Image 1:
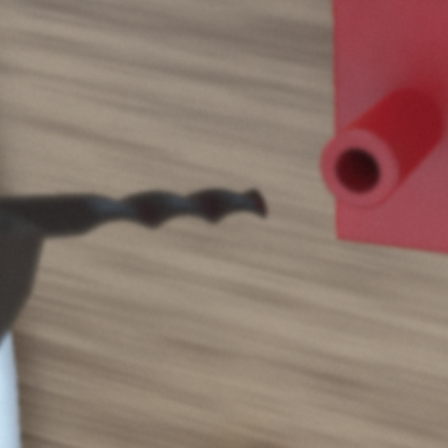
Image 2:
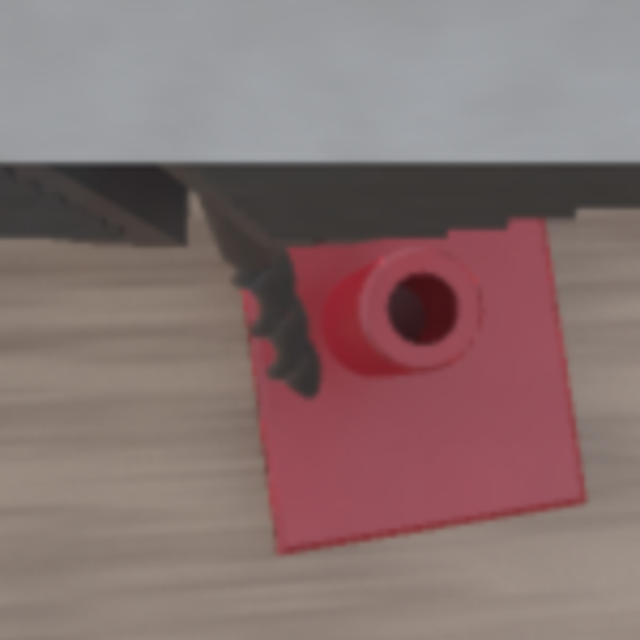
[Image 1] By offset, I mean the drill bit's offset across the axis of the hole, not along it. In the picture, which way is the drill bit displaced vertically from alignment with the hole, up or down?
Down

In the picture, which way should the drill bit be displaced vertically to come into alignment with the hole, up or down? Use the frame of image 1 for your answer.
Up

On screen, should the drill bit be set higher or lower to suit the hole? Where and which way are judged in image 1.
higher

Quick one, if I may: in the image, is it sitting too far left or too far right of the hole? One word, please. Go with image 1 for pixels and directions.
left

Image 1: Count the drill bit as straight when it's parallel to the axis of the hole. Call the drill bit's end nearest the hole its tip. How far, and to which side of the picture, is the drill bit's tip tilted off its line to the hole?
10° to the right

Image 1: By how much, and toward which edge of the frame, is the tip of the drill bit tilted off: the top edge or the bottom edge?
17° toward the bottom edge

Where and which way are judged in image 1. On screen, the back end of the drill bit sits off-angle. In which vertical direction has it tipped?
Up
